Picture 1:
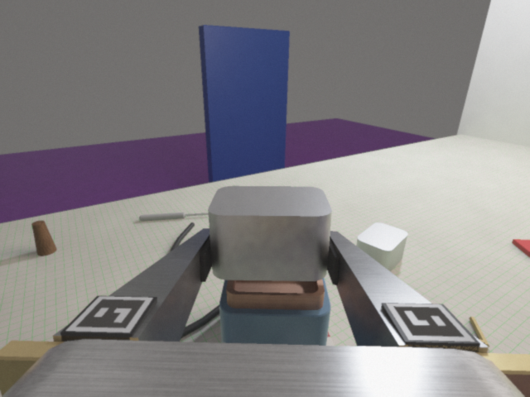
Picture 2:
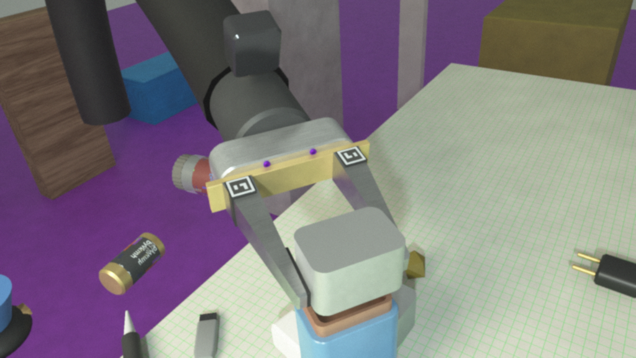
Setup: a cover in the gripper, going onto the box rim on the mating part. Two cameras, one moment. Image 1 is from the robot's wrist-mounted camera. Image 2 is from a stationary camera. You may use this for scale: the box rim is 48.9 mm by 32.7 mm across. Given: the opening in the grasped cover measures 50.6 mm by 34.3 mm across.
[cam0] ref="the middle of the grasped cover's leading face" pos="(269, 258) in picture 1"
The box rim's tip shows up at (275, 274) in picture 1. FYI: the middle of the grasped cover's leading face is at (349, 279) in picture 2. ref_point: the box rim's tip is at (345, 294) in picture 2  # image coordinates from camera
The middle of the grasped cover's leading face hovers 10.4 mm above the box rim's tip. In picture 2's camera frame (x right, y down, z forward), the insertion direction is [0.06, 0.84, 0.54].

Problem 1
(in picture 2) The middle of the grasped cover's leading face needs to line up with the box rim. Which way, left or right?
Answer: left

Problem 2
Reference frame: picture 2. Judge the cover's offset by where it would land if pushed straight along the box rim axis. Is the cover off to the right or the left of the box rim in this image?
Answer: The right

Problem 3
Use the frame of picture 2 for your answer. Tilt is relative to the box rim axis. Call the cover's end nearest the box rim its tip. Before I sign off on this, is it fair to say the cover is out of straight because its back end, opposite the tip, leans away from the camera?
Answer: No

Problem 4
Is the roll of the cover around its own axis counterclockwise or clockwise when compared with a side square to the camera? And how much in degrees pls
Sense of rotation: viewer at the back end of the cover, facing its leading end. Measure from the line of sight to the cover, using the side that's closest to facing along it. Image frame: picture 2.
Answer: 26° counterclockwise

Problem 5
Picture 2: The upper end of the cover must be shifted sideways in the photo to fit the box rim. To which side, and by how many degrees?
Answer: Left, 2°

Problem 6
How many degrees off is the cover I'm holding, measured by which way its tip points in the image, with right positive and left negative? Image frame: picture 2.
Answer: -2°

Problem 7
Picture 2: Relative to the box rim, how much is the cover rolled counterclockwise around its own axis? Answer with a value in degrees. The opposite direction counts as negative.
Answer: 0

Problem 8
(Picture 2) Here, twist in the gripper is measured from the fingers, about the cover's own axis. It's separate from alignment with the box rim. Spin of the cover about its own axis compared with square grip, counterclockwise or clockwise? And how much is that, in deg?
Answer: 0°
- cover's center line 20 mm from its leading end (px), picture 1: (269, 223)
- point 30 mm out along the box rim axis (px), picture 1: (276, 224)
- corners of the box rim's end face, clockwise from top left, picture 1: (232, 255), (317, 257), (326, 296), (225, 293)
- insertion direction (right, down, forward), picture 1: [-0.01, 0.92, 0.40]
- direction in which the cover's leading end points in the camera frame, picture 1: [0.00, 0.93, 0.36]
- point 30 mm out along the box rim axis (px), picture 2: (343, 256)
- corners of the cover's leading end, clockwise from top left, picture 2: (293, 272), (374, 244), (407, 286), (319, 320)
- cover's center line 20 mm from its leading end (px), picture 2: (349, 254)
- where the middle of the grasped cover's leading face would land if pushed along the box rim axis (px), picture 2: (349, 292)
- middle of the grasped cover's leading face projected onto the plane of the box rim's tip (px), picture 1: (269, 274)

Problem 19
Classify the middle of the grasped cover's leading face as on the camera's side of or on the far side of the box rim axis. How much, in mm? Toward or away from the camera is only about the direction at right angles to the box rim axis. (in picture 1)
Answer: 0.7 mm to the camera's side
